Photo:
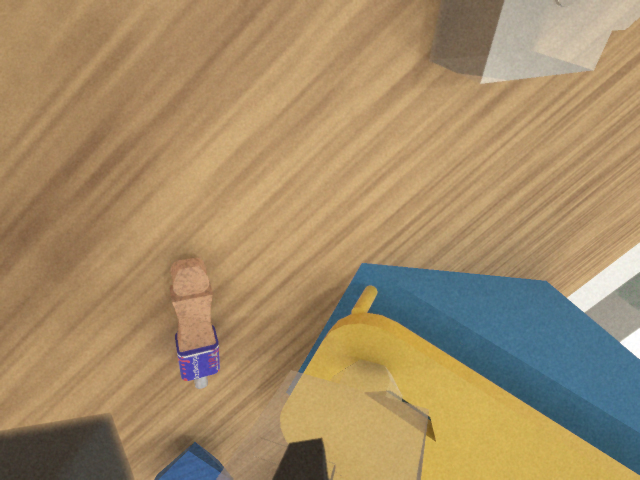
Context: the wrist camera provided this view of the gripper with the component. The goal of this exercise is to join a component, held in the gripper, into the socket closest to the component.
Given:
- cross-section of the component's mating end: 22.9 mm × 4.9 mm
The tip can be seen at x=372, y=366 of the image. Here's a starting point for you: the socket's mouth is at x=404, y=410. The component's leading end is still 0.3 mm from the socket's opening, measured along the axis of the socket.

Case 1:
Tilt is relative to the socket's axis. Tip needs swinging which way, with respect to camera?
Toward the camera.
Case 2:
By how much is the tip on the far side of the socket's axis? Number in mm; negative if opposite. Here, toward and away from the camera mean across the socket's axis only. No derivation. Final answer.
-12.6
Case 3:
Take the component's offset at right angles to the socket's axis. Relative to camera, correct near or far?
Far
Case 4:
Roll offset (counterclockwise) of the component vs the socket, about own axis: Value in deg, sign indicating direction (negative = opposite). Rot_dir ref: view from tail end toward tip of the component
22.9
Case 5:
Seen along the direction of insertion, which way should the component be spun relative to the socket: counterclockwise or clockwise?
It should be spun clockwise.
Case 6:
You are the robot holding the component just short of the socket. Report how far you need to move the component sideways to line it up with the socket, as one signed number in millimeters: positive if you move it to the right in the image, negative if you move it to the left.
+14.2 mm
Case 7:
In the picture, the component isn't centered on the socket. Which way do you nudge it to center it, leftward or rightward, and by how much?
Rightward, 14.2 mm
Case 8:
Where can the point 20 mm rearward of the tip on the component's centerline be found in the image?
x=357, y=406
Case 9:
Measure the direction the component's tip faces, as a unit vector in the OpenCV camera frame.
[0.33, -0.28, 0.90]
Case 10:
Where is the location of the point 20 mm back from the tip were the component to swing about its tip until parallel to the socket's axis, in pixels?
x=355, y=408
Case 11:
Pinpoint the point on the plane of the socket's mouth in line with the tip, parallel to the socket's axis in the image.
x=372, y=365
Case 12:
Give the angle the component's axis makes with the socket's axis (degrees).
3.0
